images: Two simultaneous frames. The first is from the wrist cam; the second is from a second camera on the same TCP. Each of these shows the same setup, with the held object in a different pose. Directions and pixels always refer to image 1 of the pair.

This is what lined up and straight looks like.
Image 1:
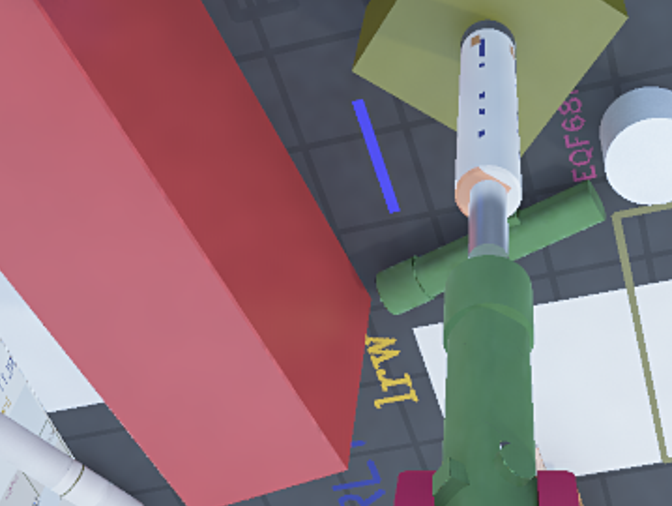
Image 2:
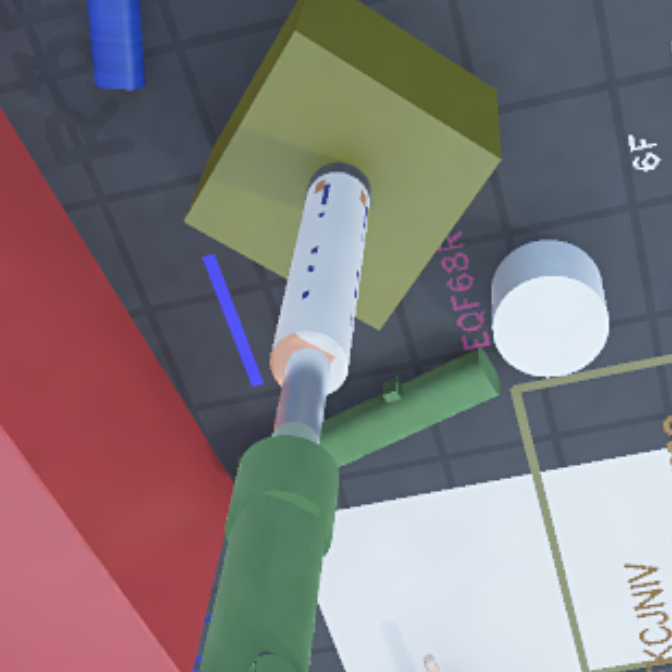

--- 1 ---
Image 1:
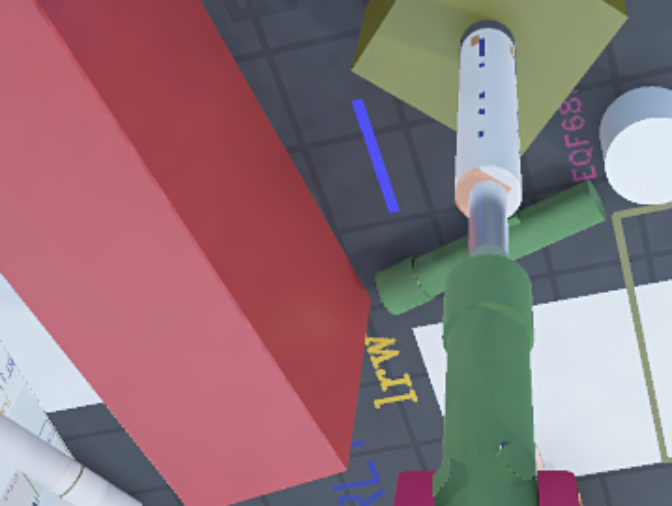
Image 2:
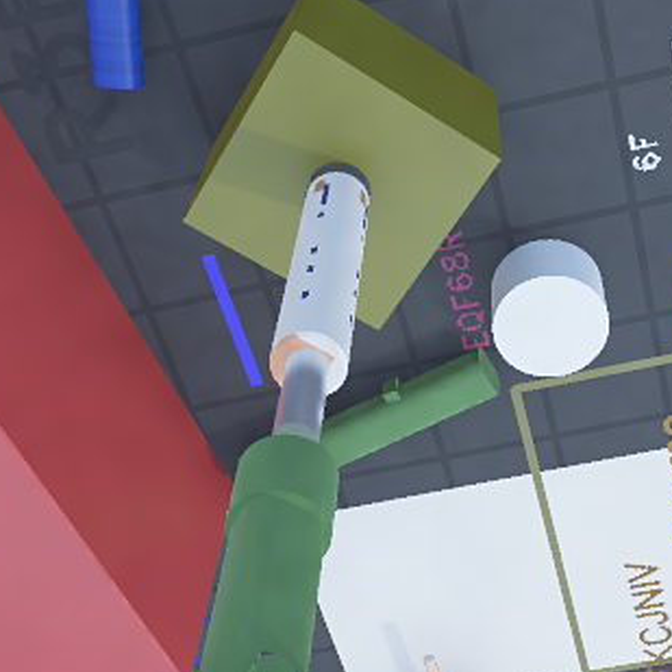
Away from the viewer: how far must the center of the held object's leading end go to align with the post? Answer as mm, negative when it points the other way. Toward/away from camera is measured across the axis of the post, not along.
-0.1
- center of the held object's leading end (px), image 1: (488, 288)
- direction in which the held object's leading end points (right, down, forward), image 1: [0.00, -0.58, 0.82]
